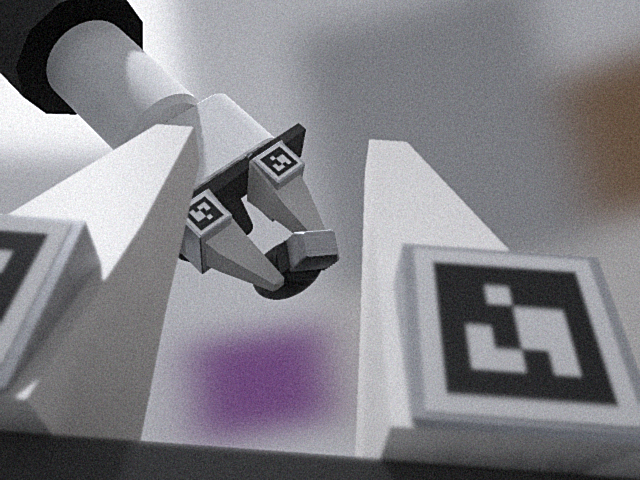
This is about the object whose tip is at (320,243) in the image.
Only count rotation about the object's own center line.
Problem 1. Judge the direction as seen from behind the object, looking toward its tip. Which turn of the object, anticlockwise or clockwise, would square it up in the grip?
clockwise
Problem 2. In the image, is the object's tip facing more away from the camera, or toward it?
toward
